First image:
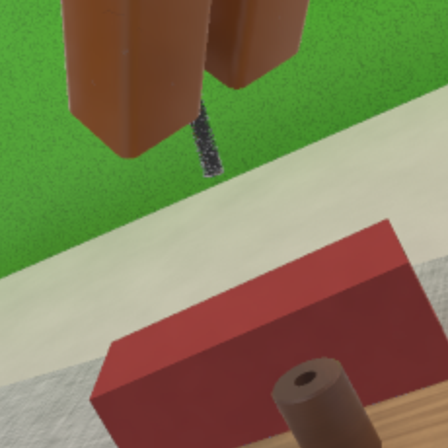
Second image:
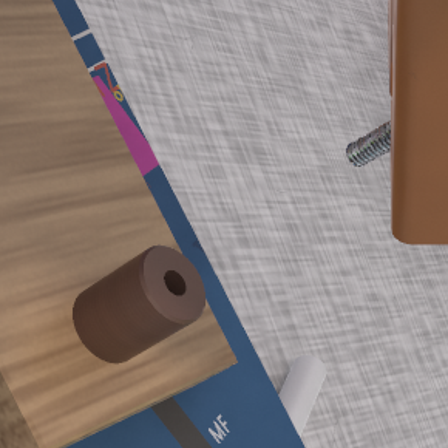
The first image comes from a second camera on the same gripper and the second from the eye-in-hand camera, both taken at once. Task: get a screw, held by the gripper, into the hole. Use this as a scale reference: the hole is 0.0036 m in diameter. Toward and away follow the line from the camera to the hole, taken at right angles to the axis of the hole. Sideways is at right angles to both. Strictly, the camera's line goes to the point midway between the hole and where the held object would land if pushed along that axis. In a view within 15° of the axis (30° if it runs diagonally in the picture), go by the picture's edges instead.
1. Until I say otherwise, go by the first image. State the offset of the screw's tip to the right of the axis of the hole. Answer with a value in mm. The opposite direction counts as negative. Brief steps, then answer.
Tip at [214, 174], hole at [305, 378]
Gap along the axis ≈ 33.4 mm
Pushed straight in, it lands at [322, 376]
Its miss has a component of 16.3 px to the right
Scale that way ≈ 6.97 px/mm
Offset = 16.3 / 6.97 = 2.3 mm
=> 2.3

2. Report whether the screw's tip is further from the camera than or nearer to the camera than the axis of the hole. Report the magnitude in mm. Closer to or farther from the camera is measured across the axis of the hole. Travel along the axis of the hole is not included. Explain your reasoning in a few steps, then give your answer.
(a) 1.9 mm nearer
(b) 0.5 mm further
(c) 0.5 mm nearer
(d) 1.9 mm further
The first image: tip at [214, 174], hole at [305, 378]
The second image: tip at [355, 155], hole at [175, 283]
Let g be the gap along the axis, d the offset away from the first image's camera, and s the offset to the right in the first image
s ≈ 2.3 mm
In the first image it looks 29.2 mm out along the axis: 0.9 g + 0.44 d = 29.2
In the second image it looks -1.5 mm across the axis (down is positive): 0.99 d + 0.15 s = -1.5
Solving: g = 33.4 mm, d = -1.9 mm
=> a

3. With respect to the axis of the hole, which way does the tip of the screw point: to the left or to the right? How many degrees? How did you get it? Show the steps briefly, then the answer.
Tip at [214, 174]
10 mm back along its center line: [194, 103]
If it were straight, that would be at [179, 109]
The difference has a component of 16.0 px to the right
At about 7.56 px/mm, that's 16.0 / 7.56 = 2.1 mm
Its rear end leans asin(2.1 / 10) = 12° that way, so its tip points to the left
=> 12 deg left

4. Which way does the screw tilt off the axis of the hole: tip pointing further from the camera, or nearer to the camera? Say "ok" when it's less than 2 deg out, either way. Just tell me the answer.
ok
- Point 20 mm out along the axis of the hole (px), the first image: [242, 262]
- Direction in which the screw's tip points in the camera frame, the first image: [0.29, 0.94, 0.20]
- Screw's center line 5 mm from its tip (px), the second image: [386, 138]
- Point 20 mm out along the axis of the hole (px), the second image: [286, 214]
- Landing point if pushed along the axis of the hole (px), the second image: [157, 280]

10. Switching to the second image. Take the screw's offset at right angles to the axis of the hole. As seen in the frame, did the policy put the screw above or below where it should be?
Above
